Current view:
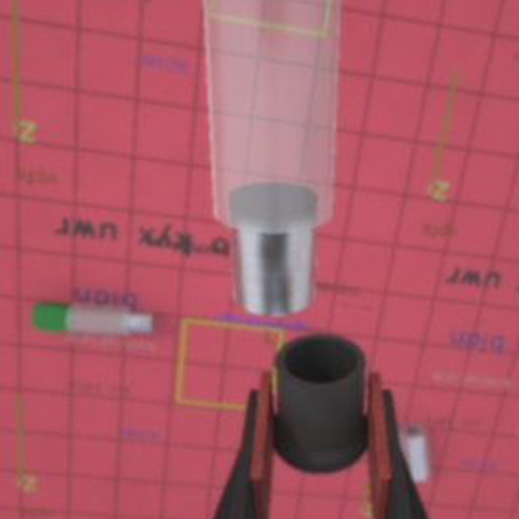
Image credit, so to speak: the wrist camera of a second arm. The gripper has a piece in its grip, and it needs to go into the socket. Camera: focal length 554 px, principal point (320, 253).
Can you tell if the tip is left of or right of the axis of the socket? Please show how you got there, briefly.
Tip at (273, 296), socket at (320, 359)
Gap along the axis ≈ 22.9 mm
Pushed straight in, it lands at (278, 394)
Its miss has a component of 43.0 px left
Scale that way ≈ 4.77 px/mm
Offset = 43.0 / 4.77 = 9.0 mm
So: Left
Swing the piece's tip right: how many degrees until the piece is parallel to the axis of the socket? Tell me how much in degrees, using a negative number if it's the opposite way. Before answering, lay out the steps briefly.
Tip at (273, 296)
30 mm back along its center line: (273, 131)
If it were straight, that would be at (266, 133)
The difference has a component of 6.0 px right
At about 6.29 px/mm, that's 6.0 / 6.29 = 1.0 mm
Its back end leans asin(1.0 / 30) = 2° that way, so its tip points left
So: 2
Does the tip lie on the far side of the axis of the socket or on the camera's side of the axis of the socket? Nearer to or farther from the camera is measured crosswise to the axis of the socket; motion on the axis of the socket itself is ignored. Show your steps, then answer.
Tip at (273, 296), socket at (320, 359)
Gap along the axis ≈ 22.9 mm
Pushed straight in, it lands at (278, 394)
Its miss has a component of 34.0 px towards the camera
Scale that way ≈ 3.05 px/mm
Offset = 34.0 / 3.05 = 11.1 mm
So: Camera's side
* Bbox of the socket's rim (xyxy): [284, 338, 356, 383]
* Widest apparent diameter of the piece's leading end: 77 px
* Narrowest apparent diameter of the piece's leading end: 36 px
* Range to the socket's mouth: 12.4 cm
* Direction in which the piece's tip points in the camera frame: [-0.03, 0.92, 0.40]
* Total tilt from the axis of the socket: 3 deg
